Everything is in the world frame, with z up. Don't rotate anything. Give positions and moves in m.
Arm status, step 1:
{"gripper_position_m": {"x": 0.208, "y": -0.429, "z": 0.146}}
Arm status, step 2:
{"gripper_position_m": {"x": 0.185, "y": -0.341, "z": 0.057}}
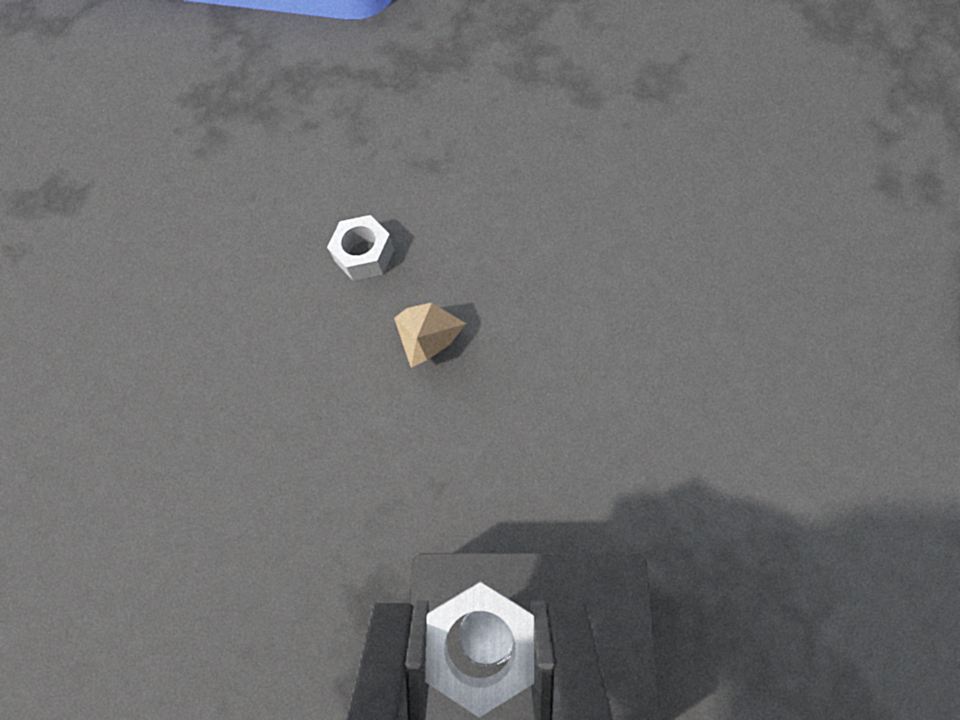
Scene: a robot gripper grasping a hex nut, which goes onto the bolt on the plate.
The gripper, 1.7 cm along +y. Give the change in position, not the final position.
{"x": 0.000, "y": 0.017, "z": 0.000}
